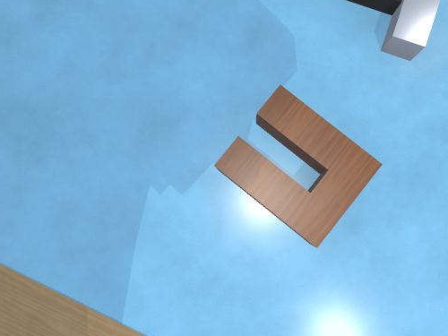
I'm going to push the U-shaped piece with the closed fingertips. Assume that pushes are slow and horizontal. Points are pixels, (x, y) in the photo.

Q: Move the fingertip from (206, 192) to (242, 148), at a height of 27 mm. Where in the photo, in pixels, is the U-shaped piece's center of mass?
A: (299, 170)

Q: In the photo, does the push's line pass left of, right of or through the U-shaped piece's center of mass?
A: Left of it

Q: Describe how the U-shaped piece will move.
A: It slides, and turns clockwise by about 20° (seen from above).
